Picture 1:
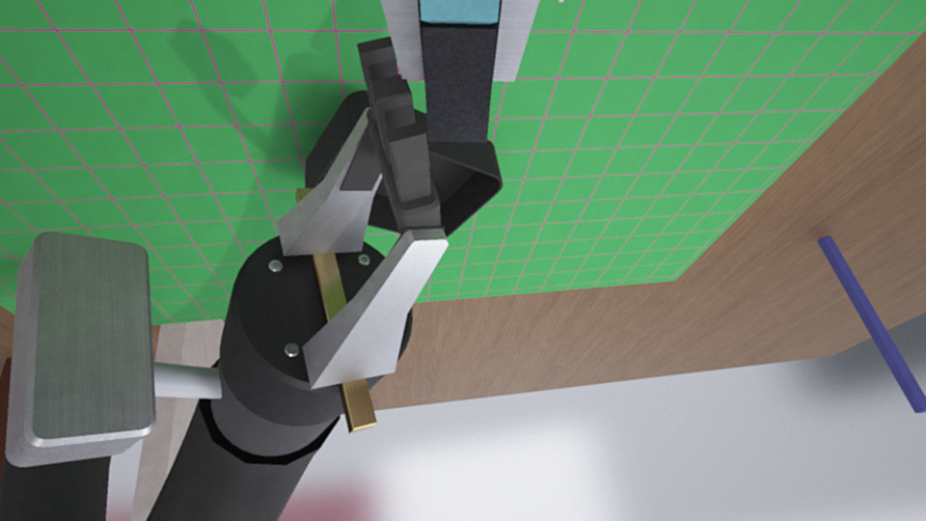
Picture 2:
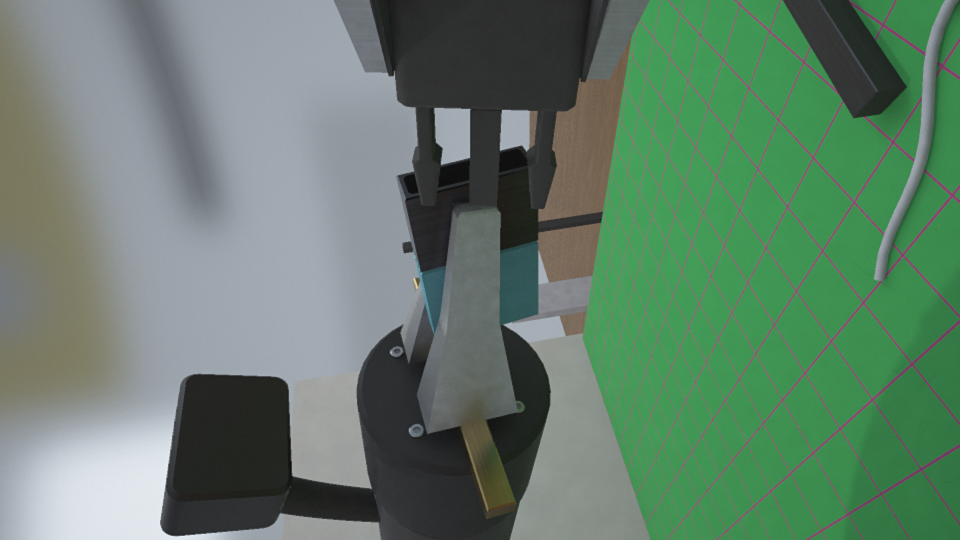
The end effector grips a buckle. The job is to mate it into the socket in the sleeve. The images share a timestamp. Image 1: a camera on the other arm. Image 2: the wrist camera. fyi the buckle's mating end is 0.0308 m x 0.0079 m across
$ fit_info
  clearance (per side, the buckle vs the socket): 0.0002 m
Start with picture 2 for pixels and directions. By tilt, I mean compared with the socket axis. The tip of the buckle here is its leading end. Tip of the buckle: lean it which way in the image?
Right
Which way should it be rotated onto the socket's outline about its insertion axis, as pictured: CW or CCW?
CCW
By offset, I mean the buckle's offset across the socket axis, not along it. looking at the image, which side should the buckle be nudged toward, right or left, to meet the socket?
left
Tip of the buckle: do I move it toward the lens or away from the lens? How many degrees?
Away from the lens, 2°
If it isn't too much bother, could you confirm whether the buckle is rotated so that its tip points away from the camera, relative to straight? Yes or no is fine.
No
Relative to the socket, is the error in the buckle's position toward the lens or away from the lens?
Toward the lens
